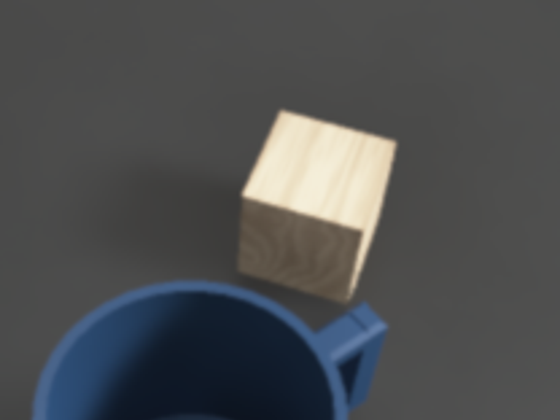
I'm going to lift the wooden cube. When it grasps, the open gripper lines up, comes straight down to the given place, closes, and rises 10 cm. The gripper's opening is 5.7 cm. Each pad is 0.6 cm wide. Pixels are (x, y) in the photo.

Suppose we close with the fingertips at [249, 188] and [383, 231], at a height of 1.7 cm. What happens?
It's held firmly, and lifts cleanly.
